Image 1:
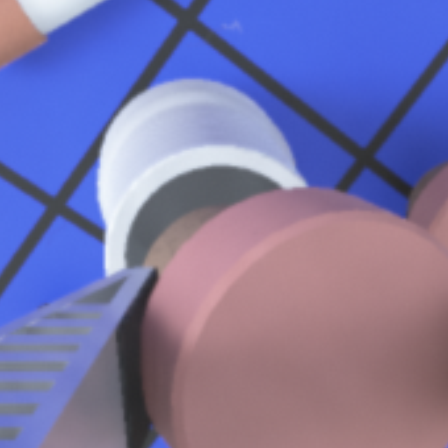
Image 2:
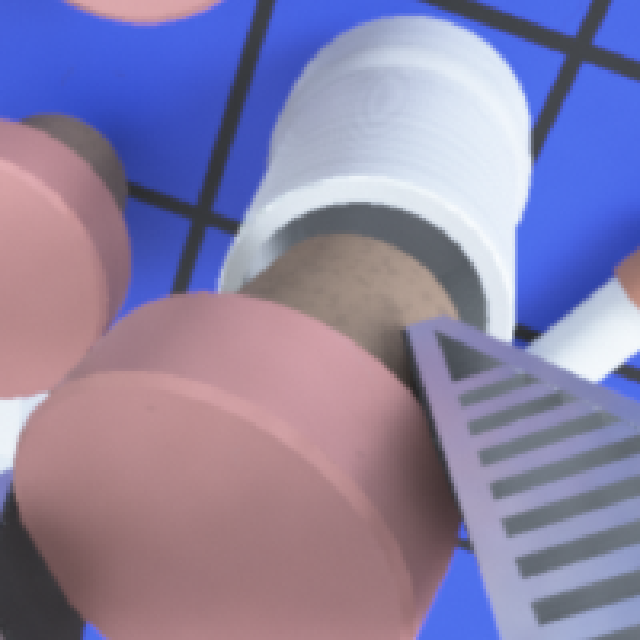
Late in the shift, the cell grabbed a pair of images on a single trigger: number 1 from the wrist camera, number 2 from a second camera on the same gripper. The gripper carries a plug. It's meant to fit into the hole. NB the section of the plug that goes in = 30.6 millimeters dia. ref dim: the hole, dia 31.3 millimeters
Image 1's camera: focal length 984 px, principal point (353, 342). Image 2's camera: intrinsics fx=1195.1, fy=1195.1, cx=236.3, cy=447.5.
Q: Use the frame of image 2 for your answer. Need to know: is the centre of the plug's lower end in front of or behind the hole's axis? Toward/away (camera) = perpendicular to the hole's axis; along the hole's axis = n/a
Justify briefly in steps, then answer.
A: Image 2: leading end at (358, 330), hole at (361, 319)
Image 1: leading end at (219, 284), hole at (221, 259)
Let g be the gap along the axis, d the offset away from image 2's camera, and s the offset to the right in image 2
s ≈ 0.0 mm
In image 2 it looks 1.4 mm out along the axis: 0.47 g + 0.88 d = 1.4
In image 1 it looks 3.7 mm out along the axis: 0.31 g - 0.68 d - 0.67 s = 3.7
Solving: g = 7.1 mm, d = -2.2 mm
Final answer: in front
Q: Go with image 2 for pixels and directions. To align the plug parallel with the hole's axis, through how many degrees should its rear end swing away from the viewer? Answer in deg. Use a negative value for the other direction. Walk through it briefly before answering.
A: Leading end at (358, 330)
30 mm back along its center line: (252, 484)
If it were straight, that would be at (324, 473)
The difference has a component of 33.7 px away from the viewer
At about 7.97 px/mm, that's 33.7 / 7.97 = 4.2 mm
Its rear end leans asin(4.2 / 30) = 8° that way, so its leading end points toward the viewer
Final answer: -8
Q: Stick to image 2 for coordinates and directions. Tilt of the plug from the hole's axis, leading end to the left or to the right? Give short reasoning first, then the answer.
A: Leading end at (358, 330)
30 mm back along its center line: (252, 484)
If it were straight, that would be at (324, 473)
The difference has a component of 67.9 px to the left
At about 9.93 px/mm, that's 67.9 / 9.93 = 6.8 mm
Its rear end leans asin(6.8 / 30) = 13° that way, so its leading end points to the right
Final answer: right
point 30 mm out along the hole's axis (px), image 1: (242, 324)
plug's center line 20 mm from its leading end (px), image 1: (269, 324)
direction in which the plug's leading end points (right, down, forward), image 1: [-0.47, -0.33, 0.82]
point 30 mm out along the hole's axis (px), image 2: (329, 452)
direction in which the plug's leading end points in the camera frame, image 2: [0.43, -0.59, 0.68]
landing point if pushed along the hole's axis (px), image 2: (365, 303)
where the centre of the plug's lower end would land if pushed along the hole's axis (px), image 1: (215, 271)
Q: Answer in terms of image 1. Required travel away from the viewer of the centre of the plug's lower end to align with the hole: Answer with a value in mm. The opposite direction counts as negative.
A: -1.6
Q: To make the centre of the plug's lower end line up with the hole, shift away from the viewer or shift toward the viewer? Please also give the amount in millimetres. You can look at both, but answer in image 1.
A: 1.6 mm toward
